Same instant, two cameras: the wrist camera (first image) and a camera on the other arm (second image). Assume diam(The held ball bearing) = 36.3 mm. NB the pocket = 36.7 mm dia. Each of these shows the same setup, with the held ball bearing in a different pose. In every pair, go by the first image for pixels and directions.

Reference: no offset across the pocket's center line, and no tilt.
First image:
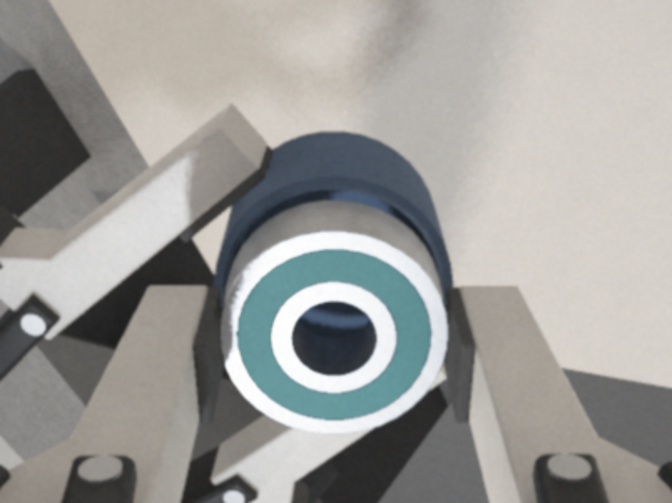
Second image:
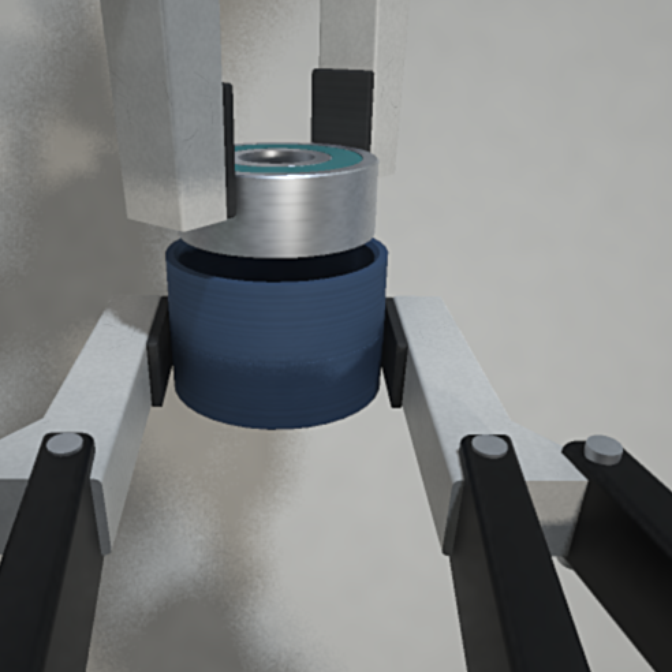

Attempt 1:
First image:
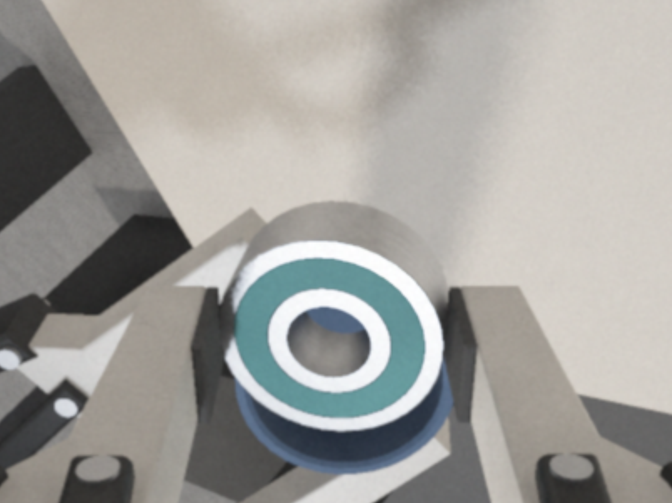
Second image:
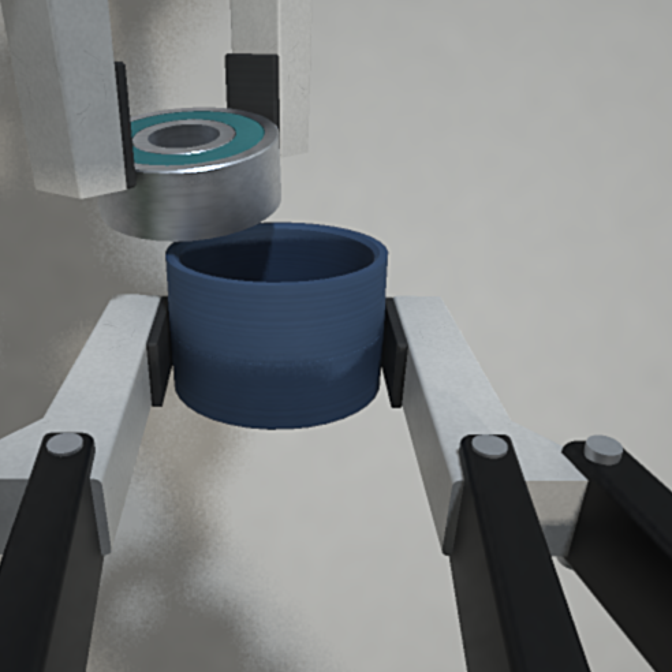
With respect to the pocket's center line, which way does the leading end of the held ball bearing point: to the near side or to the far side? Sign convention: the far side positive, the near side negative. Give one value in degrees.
-5.1
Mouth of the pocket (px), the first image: (346,386)

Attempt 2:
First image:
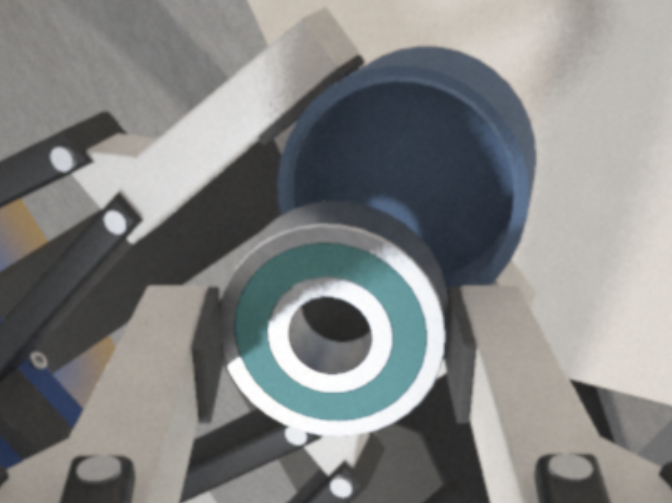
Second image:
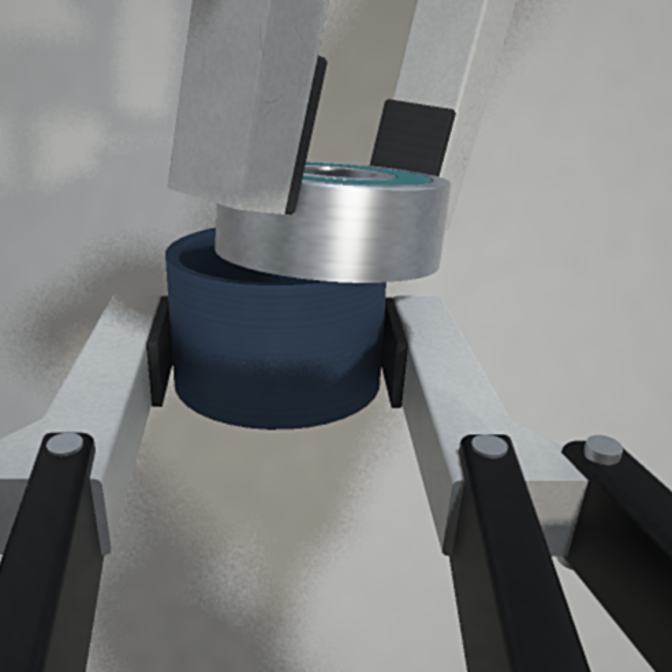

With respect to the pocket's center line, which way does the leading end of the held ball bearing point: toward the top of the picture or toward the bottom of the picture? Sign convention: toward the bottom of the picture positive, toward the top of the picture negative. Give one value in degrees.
-0.1
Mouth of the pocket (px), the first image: (399,199)

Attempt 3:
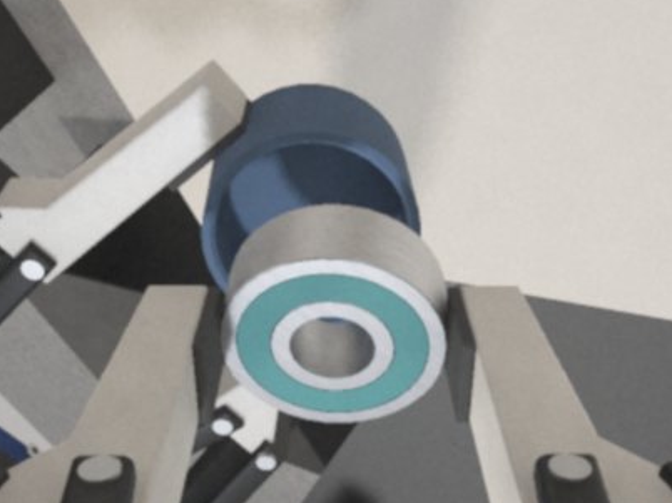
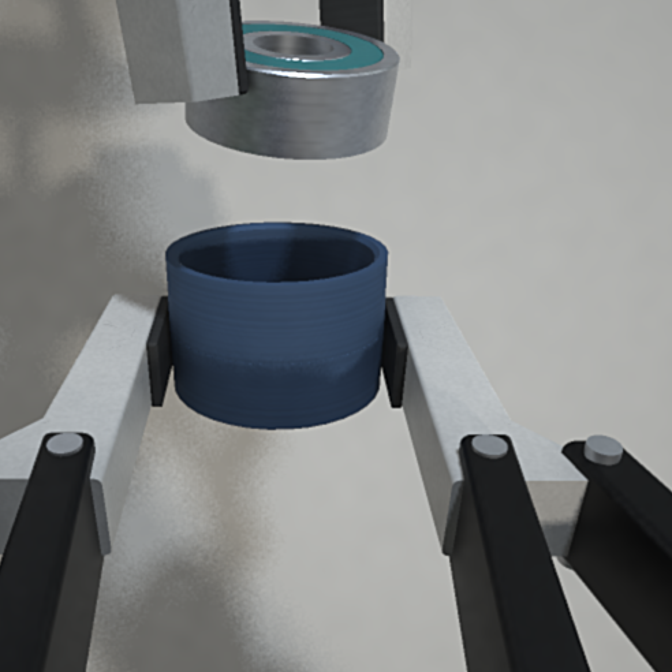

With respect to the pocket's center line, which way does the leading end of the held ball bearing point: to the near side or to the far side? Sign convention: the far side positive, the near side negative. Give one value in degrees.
-10.6
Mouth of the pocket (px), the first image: (312,238)

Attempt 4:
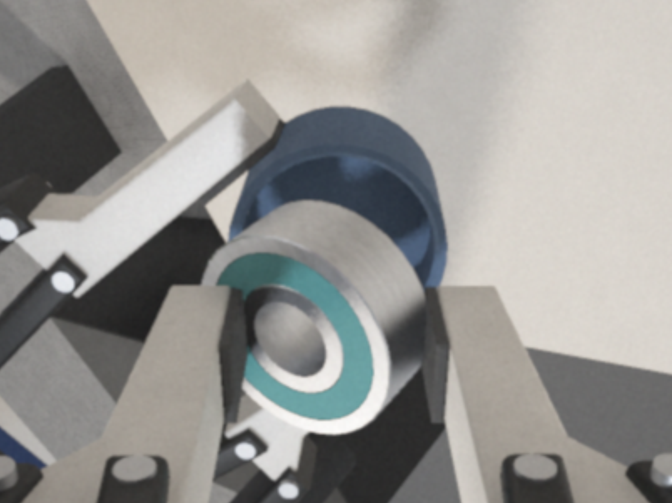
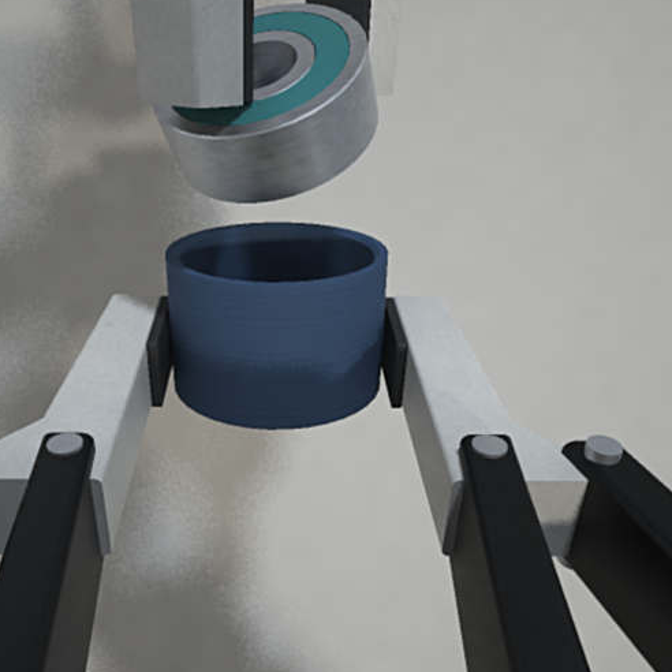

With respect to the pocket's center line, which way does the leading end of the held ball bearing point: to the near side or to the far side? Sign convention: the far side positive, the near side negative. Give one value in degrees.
-9.6
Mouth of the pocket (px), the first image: (337,253)
